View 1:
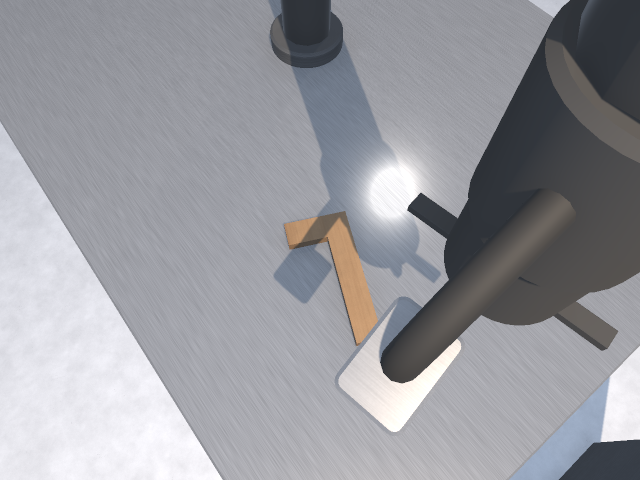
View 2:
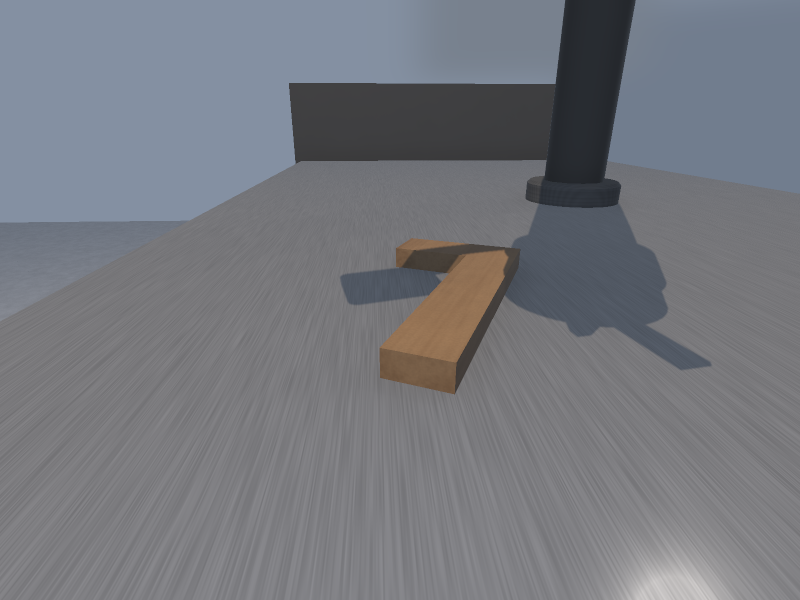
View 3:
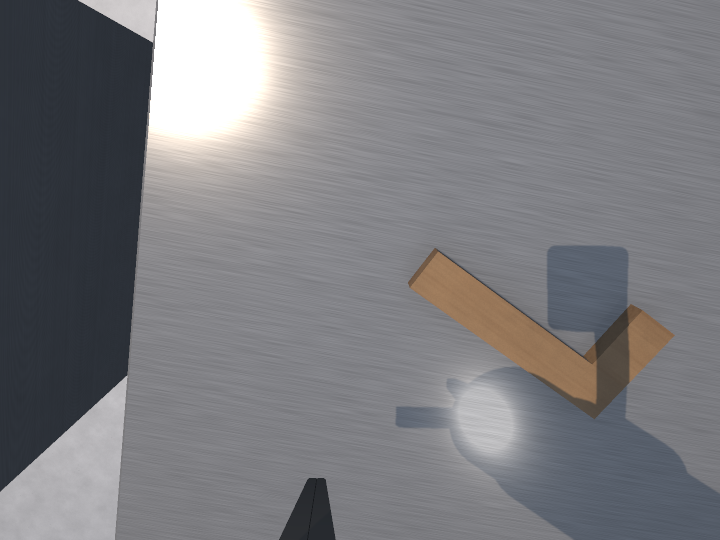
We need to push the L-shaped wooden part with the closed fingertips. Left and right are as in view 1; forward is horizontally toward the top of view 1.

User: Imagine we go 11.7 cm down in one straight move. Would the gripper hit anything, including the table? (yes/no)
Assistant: no
